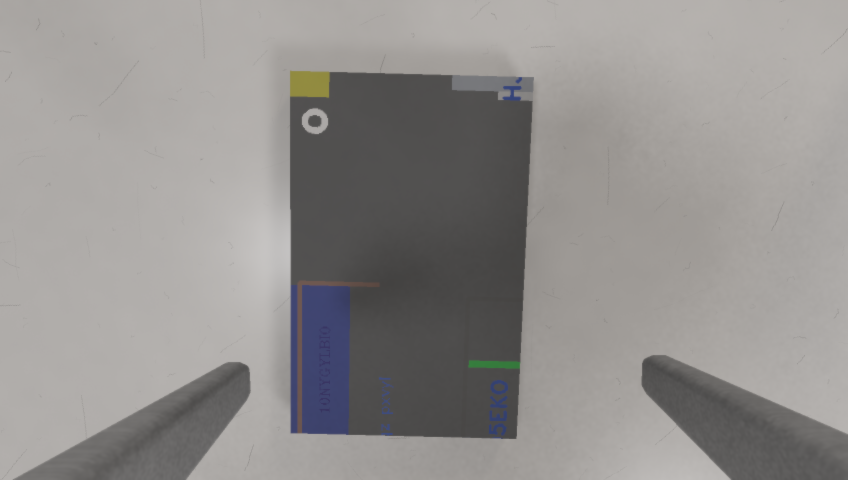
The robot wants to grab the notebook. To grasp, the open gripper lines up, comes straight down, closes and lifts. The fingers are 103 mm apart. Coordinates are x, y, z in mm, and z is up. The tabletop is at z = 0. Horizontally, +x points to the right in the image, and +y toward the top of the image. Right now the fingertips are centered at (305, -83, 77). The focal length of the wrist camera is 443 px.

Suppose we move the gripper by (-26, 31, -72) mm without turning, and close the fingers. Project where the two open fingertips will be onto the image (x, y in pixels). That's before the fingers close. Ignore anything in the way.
(253, 237) and (499, 233)

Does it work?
No
